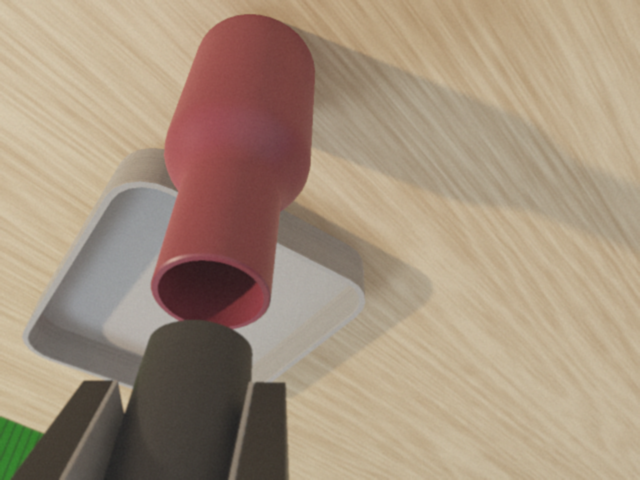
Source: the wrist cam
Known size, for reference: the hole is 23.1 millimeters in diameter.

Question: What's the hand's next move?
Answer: It's lined up and straight, so slide it straight in.

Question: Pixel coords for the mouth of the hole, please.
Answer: (211, 296)

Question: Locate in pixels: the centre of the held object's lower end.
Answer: (200, 350)

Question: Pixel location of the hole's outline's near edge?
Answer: (217, 261)

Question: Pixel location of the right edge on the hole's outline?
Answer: (262, 305)

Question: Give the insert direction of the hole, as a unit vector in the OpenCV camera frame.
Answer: [0.02, -0.71, 0.71]

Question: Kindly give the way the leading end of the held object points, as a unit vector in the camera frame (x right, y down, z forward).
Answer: [0.01, -0.73, 0.69]

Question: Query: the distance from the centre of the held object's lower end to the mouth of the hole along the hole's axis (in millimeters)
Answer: 13.9

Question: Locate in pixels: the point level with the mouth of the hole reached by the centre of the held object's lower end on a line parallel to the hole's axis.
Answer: (211, 296)

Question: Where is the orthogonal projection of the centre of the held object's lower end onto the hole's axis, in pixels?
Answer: (200, 349)

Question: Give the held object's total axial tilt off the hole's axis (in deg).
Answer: 2
